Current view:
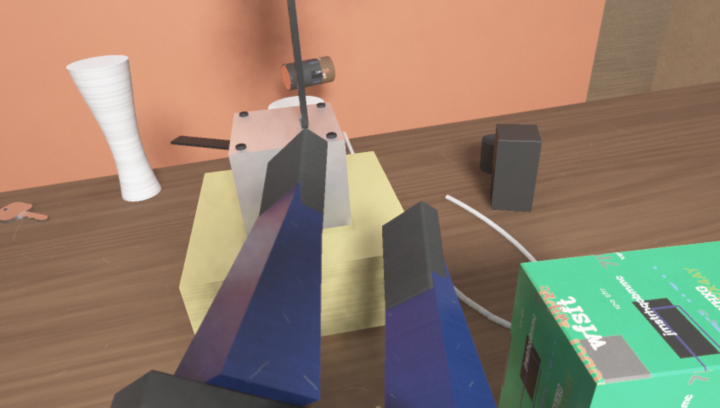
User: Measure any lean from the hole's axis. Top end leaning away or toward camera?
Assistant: toward

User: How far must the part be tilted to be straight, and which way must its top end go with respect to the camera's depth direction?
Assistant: 4 degrees, top end away from the camera

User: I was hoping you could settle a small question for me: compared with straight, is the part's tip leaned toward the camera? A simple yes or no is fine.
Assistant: No
